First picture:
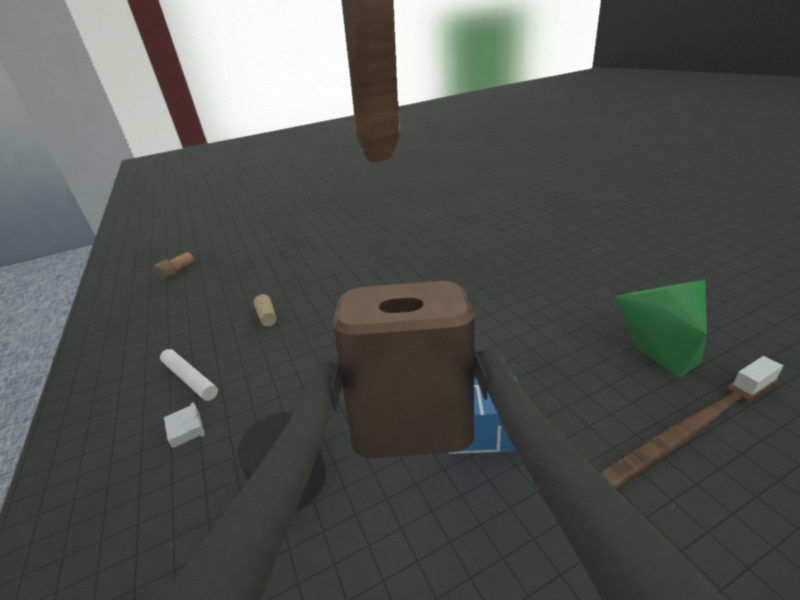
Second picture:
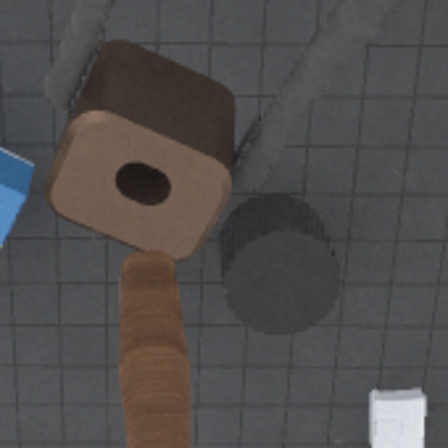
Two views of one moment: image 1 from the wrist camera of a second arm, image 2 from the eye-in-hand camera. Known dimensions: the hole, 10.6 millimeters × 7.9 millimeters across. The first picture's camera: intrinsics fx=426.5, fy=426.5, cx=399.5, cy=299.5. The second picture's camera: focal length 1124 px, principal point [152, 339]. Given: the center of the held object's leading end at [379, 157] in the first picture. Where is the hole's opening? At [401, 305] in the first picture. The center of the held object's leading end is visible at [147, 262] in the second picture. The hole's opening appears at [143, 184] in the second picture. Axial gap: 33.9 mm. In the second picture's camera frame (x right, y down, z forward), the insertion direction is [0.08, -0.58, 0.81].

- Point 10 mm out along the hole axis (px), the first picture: [397, 265]
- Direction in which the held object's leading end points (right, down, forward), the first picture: [0.04, 0.75, 0.66]
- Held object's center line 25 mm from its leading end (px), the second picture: [150, 311]
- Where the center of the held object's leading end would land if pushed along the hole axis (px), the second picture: [162, 165]
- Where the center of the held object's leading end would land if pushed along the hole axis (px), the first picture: [393, 315]

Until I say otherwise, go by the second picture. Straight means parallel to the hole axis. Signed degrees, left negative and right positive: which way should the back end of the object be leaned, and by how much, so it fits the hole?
-3°

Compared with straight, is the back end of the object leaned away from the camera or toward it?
Toward the camera

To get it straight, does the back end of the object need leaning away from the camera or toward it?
Away from the camera

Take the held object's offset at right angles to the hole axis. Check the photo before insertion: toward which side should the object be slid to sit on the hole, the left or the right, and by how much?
The left, 3 mm

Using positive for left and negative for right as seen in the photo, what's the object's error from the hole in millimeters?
-3 mm

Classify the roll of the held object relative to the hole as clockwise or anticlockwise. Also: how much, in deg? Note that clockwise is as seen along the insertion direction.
Anticlockwise, 28°

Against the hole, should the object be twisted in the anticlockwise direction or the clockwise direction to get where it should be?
clockwise

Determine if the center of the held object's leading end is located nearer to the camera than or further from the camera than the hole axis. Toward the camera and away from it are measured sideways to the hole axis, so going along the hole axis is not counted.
Nearer

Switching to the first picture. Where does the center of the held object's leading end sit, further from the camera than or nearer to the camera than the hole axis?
Nearer

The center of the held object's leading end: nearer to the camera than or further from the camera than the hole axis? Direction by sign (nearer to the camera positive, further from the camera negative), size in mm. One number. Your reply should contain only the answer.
5
